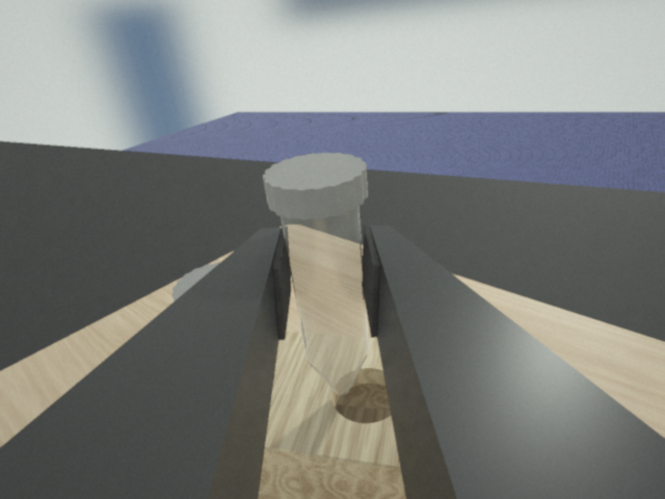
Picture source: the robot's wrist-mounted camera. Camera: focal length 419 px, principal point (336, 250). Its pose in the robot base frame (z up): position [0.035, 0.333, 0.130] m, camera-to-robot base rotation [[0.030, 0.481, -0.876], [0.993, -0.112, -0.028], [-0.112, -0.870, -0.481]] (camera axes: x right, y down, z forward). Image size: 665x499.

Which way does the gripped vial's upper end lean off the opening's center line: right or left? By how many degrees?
Right, 1 deg
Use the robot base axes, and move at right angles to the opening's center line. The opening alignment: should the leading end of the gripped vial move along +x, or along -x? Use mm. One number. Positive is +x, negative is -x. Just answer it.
+1
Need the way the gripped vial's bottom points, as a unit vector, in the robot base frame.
[-0.03, -0.02, -1.00]
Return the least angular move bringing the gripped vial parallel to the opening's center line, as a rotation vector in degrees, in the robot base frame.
[1, -2, 0]
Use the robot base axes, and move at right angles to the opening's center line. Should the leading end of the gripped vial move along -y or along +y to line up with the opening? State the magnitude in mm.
+y, 7 mm
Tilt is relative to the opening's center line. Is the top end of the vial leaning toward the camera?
Yes
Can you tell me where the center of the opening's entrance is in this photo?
(366, 393)
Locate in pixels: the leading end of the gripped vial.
(341, 388)
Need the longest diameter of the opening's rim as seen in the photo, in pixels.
70 px
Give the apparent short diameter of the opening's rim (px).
55 px
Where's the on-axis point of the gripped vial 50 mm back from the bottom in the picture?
(322, 235)
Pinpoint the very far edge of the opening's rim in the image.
(362, 368)
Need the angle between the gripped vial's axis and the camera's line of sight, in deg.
41 deg
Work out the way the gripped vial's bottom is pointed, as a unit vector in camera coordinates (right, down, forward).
[0.09, 0.85, 0.51]
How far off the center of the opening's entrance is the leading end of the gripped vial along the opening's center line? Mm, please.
2 mm
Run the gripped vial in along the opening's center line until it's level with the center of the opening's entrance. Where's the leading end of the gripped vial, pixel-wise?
(342, 394)
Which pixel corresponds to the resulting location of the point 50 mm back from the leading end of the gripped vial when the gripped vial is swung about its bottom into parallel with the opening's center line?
(318, 232)
